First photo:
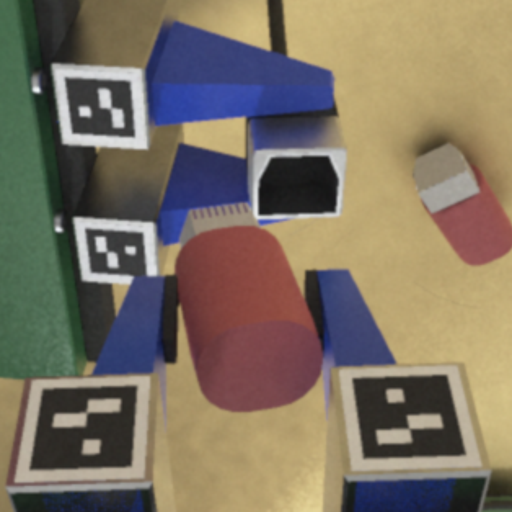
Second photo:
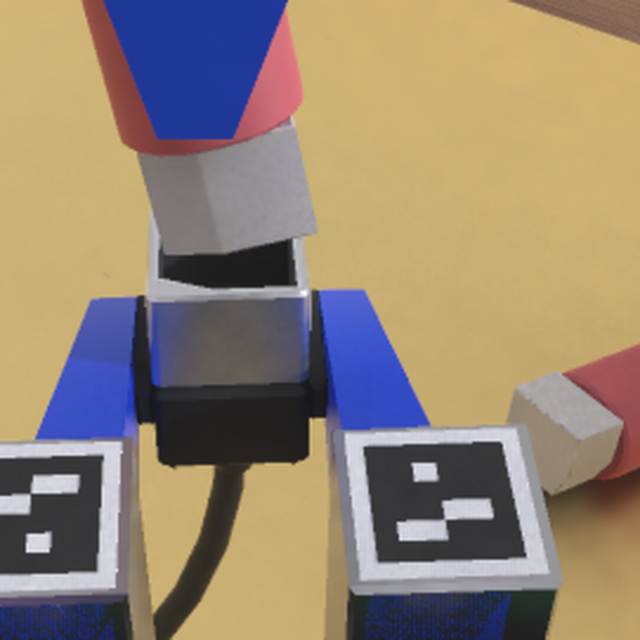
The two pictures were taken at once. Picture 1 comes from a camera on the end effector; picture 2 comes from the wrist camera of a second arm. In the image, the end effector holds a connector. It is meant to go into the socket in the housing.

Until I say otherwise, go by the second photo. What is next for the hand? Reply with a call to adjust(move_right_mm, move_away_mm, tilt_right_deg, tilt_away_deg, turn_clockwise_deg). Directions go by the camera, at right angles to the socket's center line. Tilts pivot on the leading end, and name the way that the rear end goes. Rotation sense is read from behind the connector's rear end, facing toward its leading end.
adjust(-1.2, 15.4, 11, -7, 2)
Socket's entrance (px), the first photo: (298,185)
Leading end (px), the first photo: (220,238)
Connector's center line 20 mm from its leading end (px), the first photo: (238,297)
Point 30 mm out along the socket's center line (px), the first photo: (315,293)
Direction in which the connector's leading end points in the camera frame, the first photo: [-0.16, -0.47, 0.87]
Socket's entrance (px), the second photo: (225,246)
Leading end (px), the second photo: (237,214)
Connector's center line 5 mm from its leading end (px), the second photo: (225,164)
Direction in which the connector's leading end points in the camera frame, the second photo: [0.23, 0.87, 0.44]
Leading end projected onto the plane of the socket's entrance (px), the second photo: (240,334)
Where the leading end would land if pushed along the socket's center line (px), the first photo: (218,193)
